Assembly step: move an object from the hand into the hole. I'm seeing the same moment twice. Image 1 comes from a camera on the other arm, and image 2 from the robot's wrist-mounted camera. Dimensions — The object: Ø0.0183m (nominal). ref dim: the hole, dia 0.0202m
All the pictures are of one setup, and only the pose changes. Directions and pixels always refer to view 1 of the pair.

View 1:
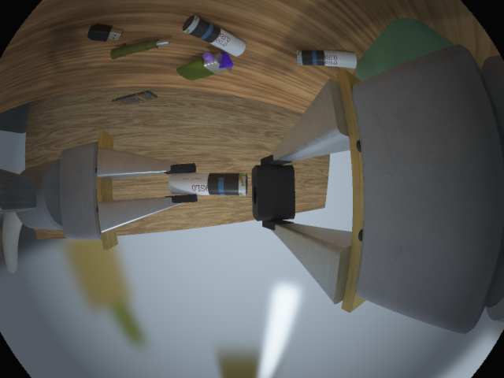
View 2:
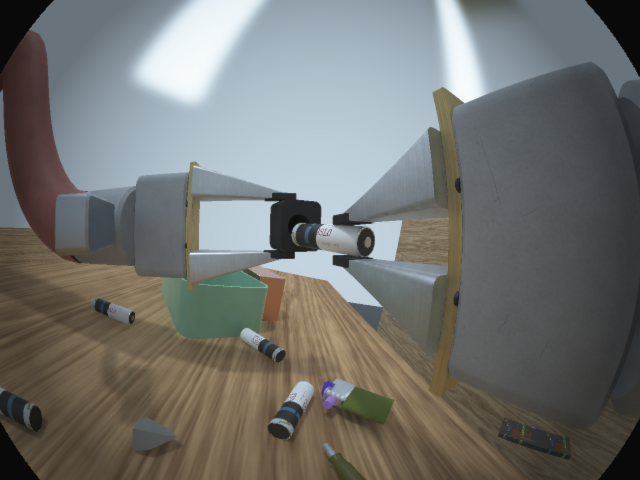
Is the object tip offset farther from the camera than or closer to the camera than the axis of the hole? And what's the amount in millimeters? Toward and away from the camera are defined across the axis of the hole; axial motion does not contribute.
Closer, 1.3 mm
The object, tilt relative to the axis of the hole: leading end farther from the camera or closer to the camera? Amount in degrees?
Closer, 9.2°

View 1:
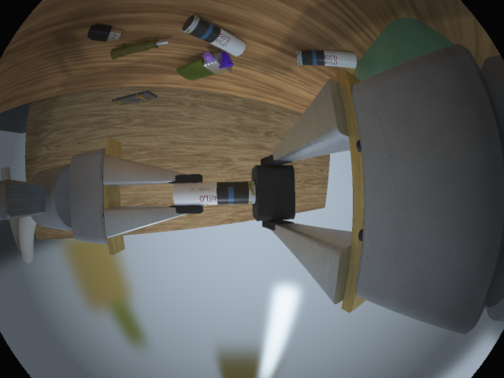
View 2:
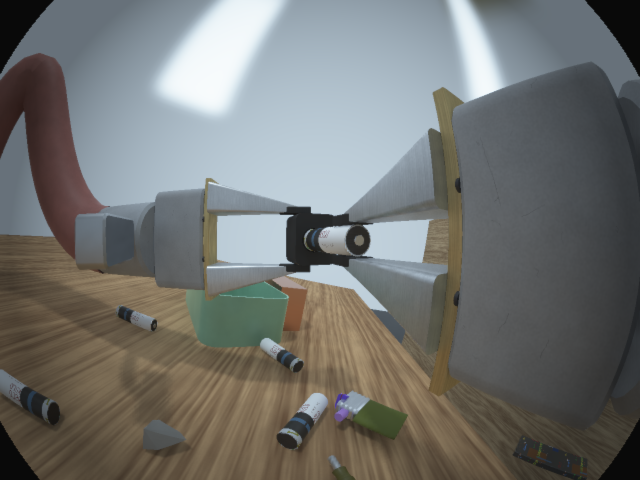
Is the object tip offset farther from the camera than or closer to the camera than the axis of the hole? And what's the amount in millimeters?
0.0 mm
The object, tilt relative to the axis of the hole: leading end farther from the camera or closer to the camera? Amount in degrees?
0.0°

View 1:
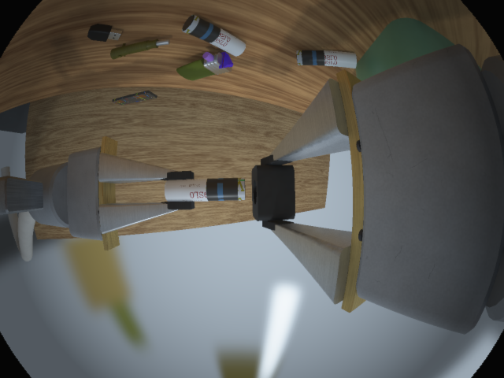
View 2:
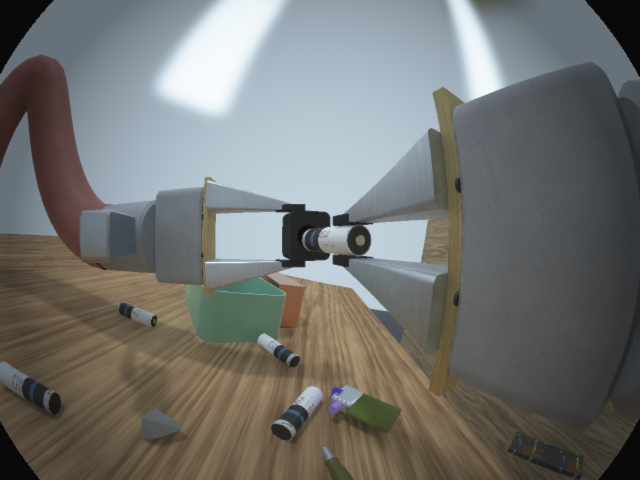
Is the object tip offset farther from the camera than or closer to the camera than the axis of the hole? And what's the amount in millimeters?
Farther, 0.3 mm
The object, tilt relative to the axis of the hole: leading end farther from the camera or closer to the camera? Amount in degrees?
Closer, 2.0°

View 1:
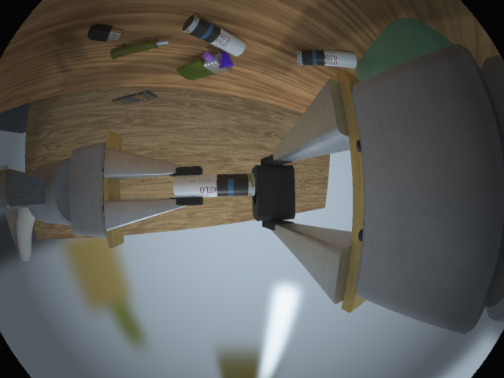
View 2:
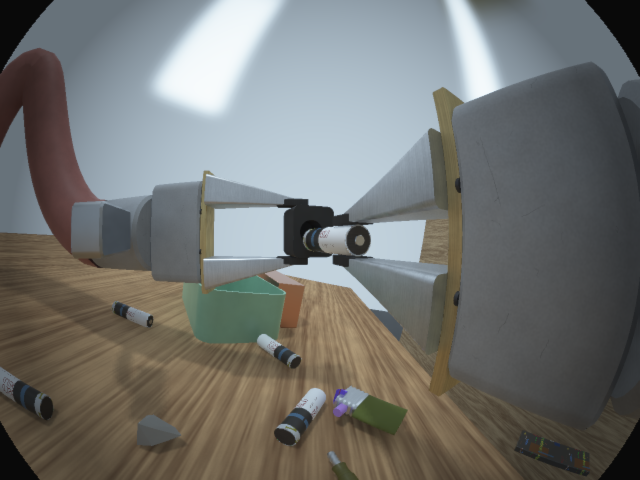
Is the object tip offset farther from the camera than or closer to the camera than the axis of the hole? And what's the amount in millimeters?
Farther, 1.7 mm
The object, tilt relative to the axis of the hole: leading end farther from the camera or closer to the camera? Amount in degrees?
0.0°

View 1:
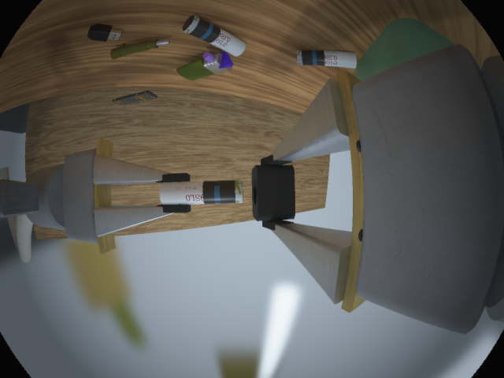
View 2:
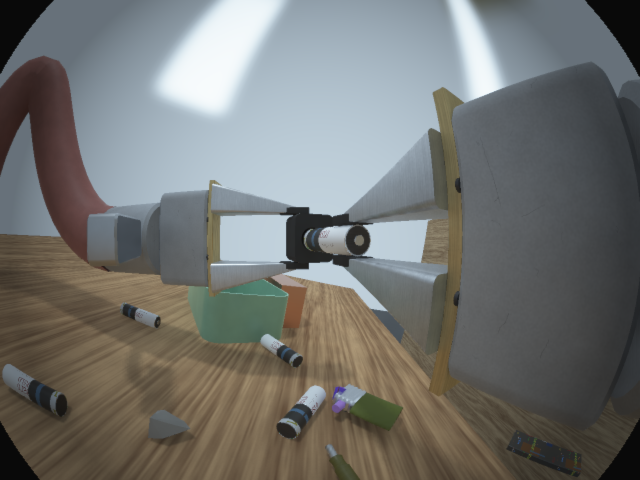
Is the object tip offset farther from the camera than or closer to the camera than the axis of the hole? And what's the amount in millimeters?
Closer, 2.7 mm
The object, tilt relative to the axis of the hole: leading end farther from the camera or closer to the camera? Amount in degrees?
0.0°

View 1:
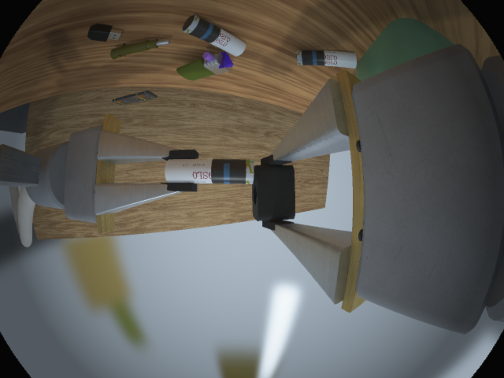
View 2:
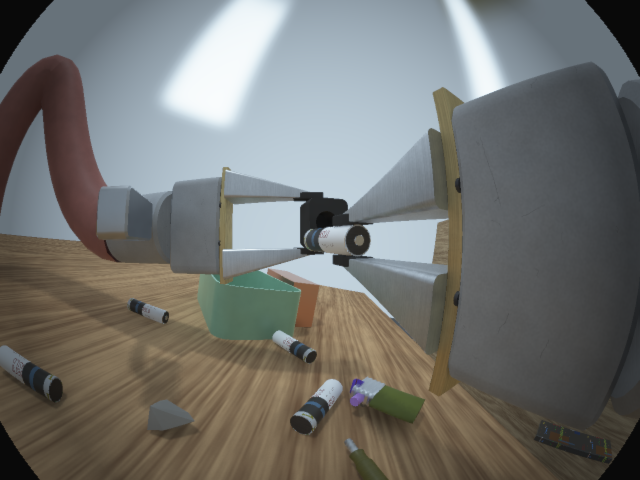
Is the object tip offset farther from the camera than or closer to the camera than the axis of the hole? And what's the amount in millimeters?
Closer, 12.0 mm
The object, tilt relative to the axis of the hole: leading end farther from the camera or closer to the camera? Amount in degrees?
Closer, 2.4°
